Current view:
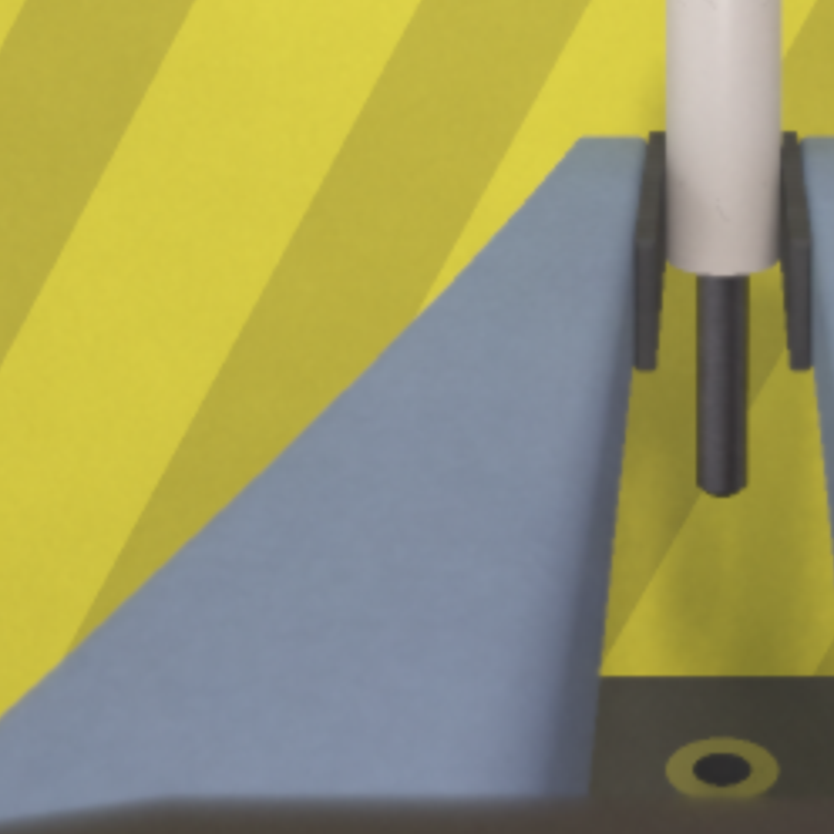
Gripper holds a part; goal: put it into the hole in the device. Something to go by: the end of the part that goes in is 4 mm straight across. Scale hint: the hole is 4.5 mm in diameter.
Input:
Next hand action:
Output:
It's lined up and straight, so guide it straight in.
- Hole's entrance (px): (722, 769)
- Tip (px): (721, 489)
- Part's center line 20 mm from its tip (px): (722, 230)
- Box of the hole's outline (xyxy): [692, 753, 751, 786]
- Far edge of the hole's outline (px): (722, 753)
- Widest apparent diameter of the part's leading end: 37 px
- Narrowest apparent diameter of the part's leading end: 16 px
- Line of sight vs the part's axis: 66°
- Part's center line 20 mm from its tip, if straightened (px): (721, 230)
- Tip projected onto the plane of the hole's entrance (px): (722, 768)
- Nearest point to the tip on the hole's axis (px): (722, 490)
